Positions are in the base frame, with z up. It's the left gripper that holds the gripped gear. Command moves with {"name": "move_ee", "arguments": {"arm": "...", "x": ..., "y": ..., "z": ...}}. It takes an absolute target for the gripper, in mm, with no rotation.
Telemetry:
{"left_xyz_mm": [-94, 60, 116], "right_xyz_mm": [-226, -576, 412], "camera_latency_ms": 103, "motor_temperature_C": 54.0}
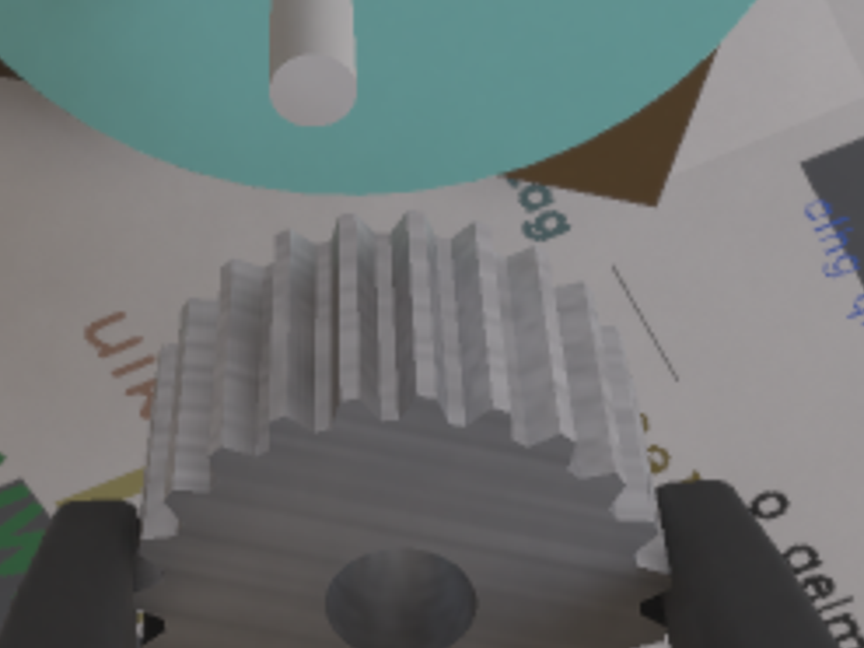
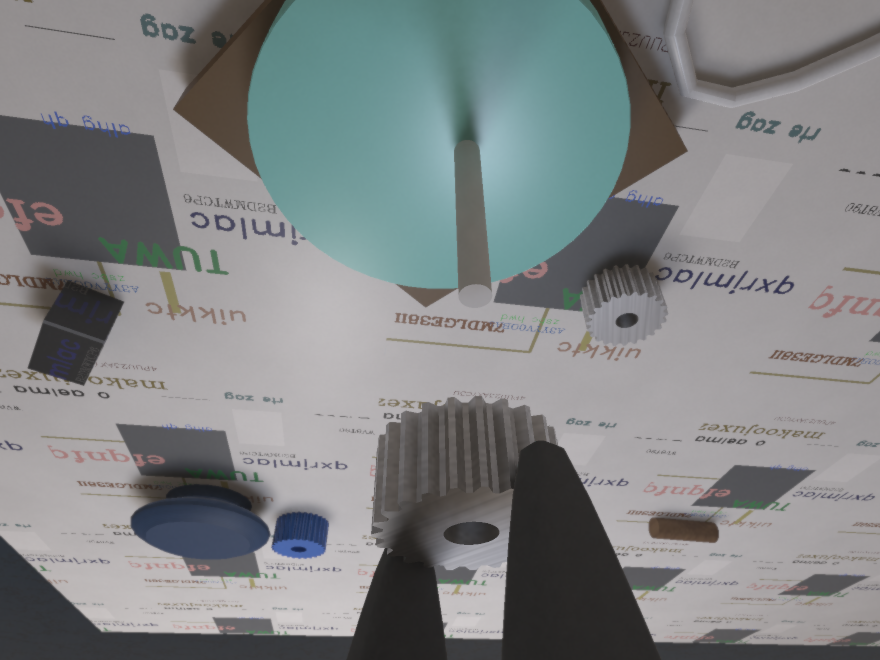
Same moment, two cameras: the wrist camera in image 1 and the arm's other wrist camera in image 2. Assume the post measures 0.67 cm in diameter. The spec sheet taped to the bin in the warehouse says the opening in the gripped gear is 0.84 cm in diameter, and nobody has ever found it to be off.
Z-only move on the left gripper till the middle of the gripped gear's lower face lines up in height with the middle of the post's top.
{"name": "move_ee", "arguments": {"arm": "left", "x": -94, "y": 60, "z": 85}}
